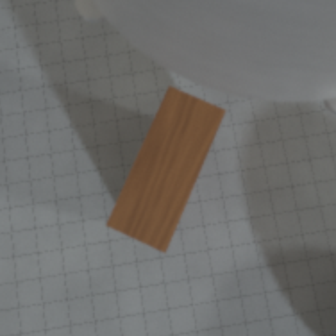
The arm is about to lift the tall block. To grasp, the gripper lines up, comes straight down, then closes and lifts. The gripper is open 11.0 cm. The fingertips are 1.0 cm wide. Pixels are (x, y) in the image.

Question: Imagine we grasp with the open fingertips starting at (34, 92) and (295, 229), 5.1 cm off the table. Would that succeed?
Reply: Yes
